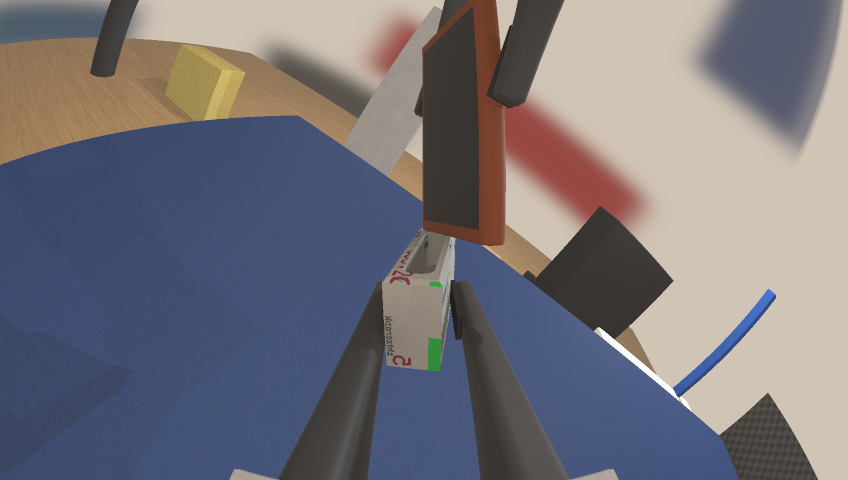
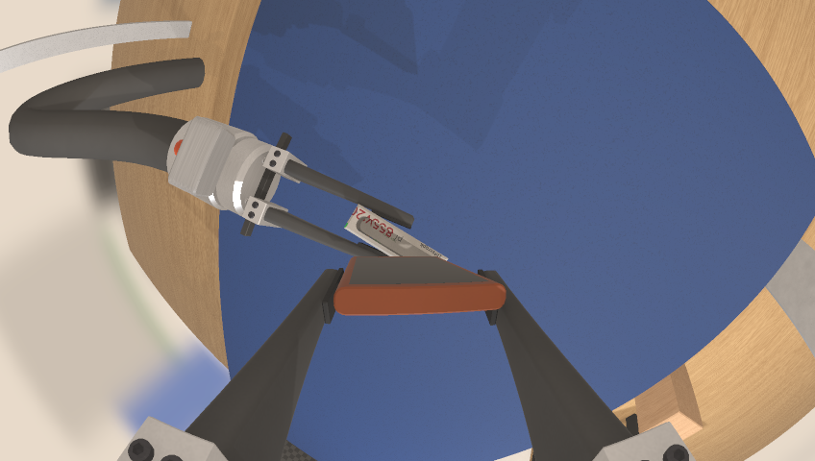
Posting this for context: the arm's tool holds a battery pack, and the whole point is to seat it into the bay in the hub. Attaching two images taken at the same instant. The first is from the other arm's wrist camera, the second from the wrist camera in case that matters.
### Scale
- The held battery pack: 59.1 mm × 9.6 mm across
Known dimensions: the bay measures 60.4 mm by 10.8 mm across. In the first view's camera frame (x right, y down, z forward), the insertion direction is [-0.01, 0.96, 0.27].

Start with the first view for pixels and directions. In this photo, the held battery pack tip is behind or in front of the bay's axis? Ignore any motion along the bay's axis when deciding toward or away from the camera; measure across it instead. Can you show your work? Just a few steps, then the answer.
Tip at (456, 235), bay at (429, 246)
Gap along the axis ≈ 3.7 mm
Pushed straight in, it lands at (456, 244)
Its miss has a component of 3.3 px away from the viewer
Scale that way ≈ 0.68 px/mm
Offset = 3.3 / 0.68 = 4.9 mm
Final answer: behind
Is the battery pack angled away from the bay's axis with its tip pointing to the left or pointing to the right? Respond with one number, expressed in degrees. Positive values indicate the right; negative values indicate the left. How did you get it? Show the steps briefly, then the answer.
Tip at (456, 235)
50 mm back along its center line: (456, 117)
If it were straight, that would be at (459, 114)
The difference has a component of 2.3 px to the left
At about 2.44 px/mm, that's 2.3 / 2.44 = 0.9 mm
Its rear end leans asin(0.9 / 50) = 1° that way, so its tip points to the right
Final answer: 1
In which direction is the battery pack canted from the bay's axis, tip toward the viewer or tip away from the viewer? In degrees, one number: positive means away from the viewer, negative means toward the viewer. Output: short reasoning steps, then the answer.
If it were straight, the battery pack would be seen about 75° from end-on
It's seen about 83° from end-on
Its rear end leans 83 - 75 = 8° away from the viewer, so its tip points toward the viewer
Final answer: -8
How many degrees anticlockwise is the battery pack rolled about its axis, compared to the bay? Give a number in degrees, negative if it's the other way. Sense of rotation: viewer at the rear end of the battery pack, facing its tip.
31
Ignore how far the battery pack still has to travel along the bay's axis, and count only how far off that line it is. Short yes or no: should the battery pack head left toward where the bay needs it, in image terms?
Yes
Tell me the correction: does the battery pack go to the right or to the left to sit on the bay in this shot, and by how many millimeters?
To the left, 11.2 millimeters
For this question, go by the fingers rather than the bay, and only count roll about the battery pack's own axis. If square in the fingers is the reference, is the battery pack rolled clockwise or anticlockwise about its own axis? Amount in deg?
0 deg
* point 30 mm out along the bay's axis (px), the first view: (430, 172)
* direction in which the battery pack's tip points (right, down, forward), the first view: [0.00, 0.99, 0.14]
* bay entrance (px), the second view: (396, 244)
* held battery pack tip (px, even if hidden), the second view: (395, 263)
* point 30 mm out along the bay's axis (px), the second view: (395, 246)
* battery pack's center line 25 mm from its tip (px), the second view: (400, 269)
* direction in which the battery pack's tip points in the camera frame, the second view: [-0.14, -0.02, 0.99]
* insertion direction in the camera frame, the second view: [-0.02, 0.02, 1.00]
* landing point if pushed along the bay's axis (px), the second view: (395, 263)
